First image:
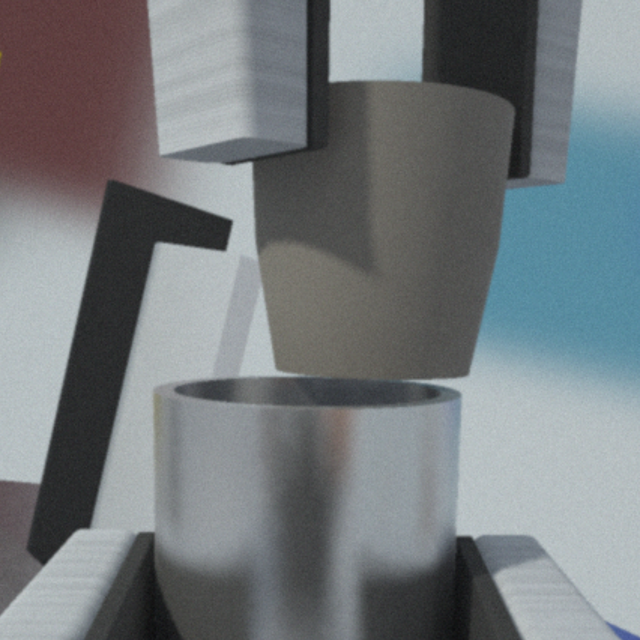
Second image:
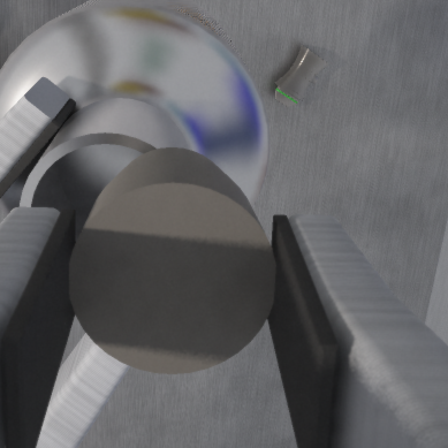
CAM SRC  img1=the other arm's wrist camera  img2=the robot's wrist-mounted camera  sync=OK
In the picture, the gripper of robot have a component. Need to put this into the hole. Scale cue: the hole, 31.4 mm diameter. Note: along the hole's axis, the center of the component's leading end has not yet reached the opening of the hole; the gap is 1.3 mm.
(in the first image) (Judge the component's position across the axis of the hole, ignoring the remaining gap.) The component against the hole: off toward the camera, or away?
away

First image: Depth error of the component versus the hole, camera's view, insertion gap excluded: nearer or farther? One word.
farther

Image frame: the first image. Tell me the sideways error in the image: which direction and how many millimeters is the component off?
Right, 7.9 mm

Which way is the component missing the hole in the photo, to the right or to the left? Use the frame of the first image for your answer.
It's missing it to the right.

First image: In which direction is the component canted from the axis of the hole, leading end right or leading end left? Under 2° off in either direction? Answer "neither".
neither

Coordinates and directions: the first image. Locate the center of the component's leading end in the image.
[371, 371]

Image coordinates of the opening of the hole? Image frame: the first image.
[307, 389]

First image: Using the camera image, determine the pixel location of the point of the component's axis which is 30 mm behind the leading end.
[380, 131]

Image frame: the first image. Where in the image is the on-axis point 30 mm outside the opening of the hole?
[311, 124]

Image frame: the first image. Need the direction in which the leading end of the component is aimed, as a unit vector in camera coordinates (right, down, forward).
[-0.03, 0.99, 0.15]

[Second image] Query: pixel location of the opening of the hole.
[107, 217]

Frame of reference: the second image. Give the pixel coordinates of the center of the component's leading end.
[171, 206]

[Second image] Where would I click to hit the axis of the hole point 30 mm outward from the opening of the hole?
[87, 288]

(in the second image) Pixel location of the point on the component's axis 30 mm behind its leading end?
[172, 275]

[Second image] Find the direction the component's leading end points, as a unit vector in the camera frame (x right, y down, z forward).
[-0.02, -0.24, 0.97]

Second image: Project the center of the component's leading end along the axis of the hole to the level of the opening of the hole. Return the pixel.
[171, 204]

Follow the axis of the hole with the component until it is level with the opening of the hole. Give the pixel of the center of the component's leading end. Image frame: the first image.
[371, 381]
